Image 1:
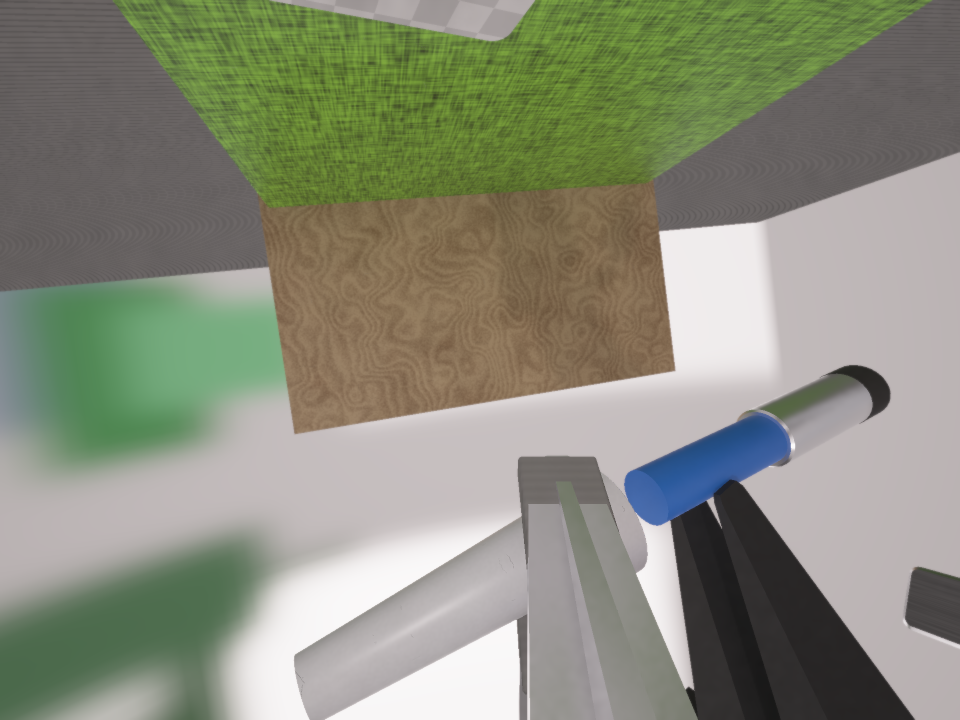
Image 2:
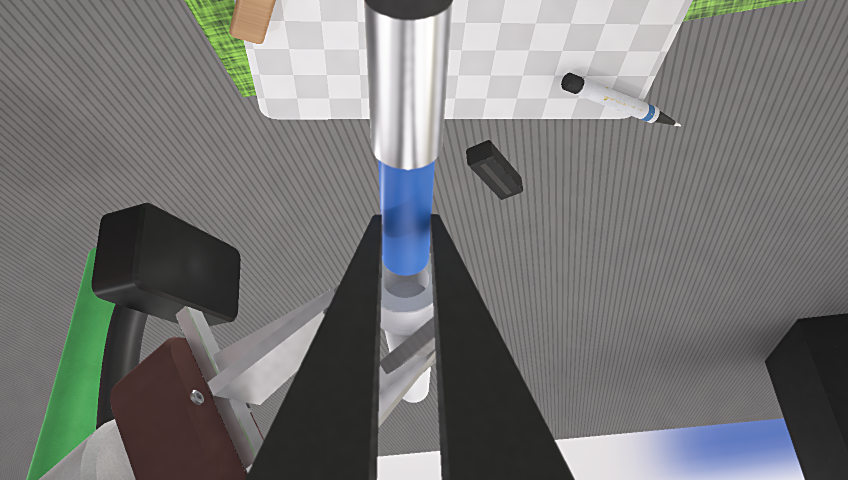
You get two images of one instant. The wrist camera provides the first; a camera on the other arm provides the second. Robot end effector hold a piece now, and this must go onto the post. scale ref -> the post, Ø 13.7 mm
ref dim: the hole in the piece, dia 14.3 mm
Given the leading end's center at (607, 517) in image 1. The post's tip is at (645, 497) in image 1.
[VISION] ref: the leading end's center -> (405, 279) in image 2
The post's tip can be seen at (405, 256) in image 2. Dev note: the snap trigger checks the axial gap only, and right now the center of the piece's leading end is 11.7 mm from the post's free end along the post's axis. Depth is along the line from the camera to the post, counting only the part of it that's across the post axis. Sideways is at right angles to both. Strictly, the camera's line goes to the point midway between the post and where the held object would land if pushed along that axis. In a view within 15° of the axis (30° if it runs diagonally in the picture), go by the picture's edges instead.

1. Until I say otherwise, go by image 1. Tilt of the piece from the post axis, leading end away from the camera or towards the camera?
Towards

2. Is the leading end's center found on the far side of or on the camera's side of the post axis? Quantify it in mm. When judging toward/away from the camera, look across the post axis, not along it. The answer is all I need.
0.3 mm to the far side

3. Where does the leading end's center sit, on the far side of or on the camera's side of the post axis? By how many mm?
0.3 mm to the far side

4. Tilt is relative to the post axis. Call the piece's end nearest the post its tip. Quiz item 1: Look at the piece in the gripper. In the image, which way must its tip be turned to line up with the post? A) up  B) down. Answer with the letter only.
B

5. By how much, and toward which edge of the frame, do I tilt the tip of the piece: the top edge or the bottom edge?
2° toward the bottom edge

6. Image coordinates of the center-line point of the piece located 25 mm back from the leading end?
(514, 569)

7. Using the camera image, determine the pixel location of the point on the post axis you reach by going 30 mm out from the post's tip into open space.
(542, 549)

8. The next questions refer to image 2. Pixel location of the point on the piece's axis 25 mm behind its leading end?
(409, 325)

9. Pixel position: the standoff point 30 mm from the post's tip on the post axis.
(405, 309)

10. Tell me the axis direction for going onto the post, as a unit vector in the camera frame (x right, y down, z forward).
[0.03, -0.61, -0.79]

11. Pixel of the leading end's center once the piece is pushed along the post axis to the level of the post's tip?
(406, 256)

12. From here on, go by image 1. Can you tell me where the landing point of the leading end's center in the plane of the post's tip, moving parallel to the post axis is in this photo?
(644, 498)
